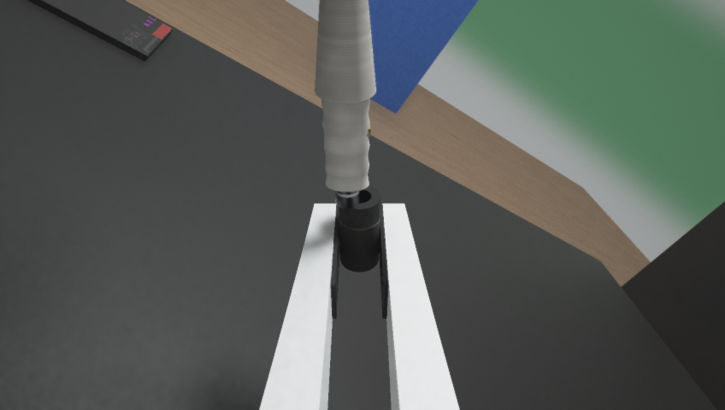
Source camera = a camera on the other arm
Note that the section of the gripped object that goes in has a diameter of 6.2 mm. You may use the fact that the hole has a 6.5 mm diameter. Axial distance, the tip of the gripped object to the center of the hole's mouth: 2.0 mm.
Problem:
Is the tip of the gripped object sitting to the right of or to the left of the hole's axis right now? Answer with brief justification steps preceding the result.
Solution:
Leading end at [347, 201], hole at [359, 196]
Gap along the axis ≈ 2.0 mm
Pushed straight in, it lands at [347, 207]
Its miss has a component of 11.9 px left
Scale that way ≈ 3.74 px/mm
Offset = 11.9 / 3.74 = 3.2 mm
Final answer: left

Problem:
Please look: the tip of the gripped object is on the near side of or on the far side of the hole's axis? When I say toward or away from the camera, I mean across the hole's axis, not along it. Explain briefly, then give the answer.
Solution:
Leading end at [347, 201], hole at [359, 196]
Gap along the axis ≈ 2.0 mm
Pushed straight in, it lands at [347, 207]
Its miss has a component of 11.7 px to the near side
Scale that way ≈ 2.25 px/mm
Offset = 11.7 / 2.25 = 5.2 mm
Final answer: near side

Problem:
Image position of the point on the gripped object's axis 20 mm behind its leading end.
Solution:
[346, 134]

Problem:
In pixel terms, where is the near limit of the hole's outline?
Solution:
[359, 203]

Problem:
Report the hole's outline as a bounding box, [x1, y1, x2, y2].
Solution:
[347, 189, 371, 203]

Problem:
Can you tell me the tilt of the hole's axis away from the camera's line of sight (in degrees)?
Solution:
54

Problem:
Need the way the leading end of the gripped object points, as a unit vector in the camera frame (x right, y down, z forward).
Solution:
[0.00, 0.81, 0.59]

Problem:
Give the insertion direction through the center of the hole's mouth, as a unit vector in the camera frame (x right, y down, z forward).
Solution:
[0.00, 0.80, 0.60]

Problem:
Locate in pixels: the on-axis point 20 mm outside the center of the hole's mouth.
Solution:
[359, 130]

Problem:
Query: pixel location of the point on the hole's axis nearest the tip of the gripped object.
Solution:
[359, 190]
